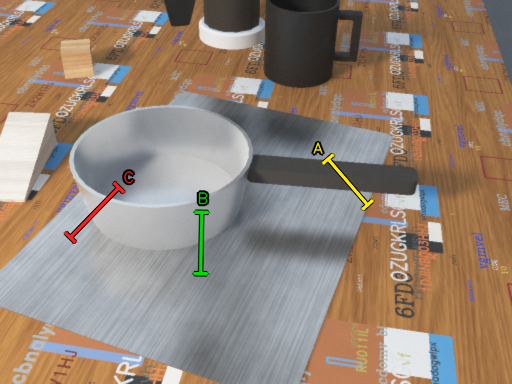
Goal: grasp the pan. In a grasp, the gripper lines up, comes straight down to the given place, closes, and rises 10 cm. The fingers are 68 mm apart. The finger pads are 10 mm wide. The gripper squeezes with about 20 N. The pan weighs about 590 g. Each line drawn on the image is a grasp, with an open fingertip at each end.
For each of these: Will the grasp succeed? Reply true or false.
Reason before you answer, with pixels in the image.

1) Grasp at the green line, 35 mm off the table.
Open fingertips: (201, 212) and (200, 273)
Way in: a finger hits the pan at (206, 195).
Answer: false
